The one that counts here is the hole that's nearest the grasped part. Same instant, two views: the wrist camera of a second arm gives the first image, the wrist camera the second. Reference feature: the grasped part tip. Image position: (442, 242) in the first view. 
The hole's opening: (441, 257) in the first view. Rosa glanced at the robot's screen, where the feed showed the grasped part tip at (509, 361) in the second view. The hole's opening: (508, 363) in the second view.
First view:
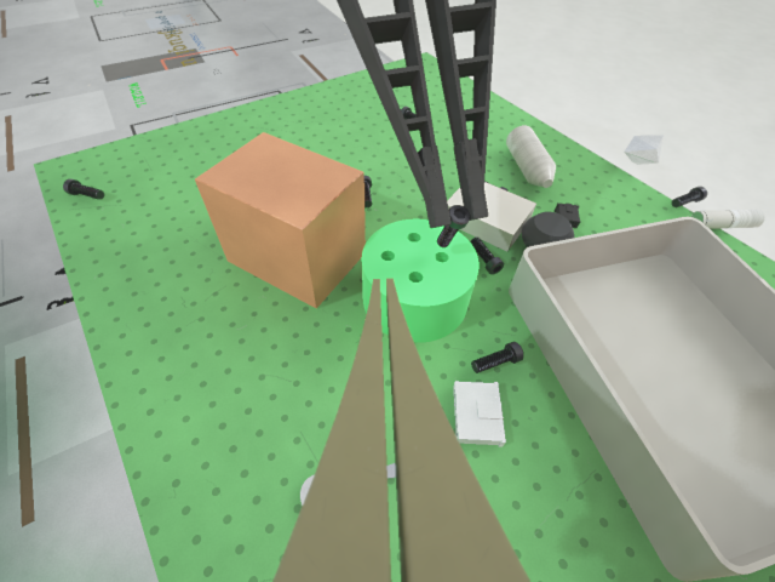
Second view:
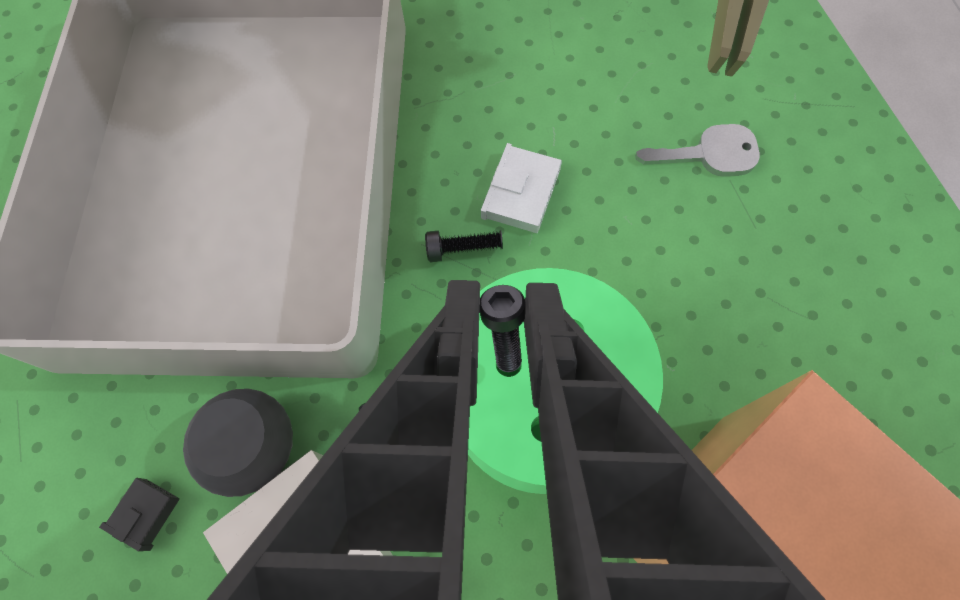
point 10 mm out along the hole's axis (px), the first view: (443, 245)
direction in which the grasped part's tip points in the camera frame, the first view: [-0.17, 0.39, 0.90]
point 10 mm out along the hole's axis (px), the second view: (509, 355)
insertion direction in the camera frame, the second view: [0.03, 0.35, 0.94]
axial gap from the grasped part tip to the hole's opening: 1.05 cm
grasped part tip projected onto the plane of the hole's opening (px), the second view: (508, 370)
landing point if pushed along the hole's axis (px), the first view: (440, 254)
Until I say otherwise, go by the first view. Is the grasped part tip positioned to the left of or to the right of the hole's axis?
left
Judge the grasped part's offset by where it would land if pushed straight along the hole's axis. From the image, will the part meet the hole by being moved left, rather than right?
No
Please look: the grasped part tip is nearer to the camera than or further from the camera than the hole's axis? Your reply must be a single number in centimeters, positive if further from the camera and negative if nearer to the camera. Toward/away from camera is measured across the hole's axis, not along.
+0.18
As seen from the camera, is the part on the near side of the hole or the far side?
far
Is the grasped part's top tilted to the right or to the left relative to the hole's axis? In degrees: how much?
right, 12°
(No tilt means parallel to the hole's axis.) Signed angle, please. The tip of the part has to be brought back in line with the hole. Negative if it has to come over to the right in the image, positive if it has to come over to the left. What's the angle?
-12°
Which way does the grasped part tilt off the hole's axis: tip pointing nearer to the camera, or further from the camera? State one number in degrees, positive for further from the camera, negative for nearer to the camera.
+13
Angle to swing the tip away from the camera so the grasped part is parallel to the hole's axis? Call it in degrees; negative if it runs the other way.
-13
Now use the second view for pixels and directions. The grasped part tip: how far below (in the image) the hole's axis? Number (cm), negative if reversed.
+0.21
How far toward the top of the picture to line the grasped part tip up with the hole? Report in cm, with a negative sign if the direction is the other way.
+0.21
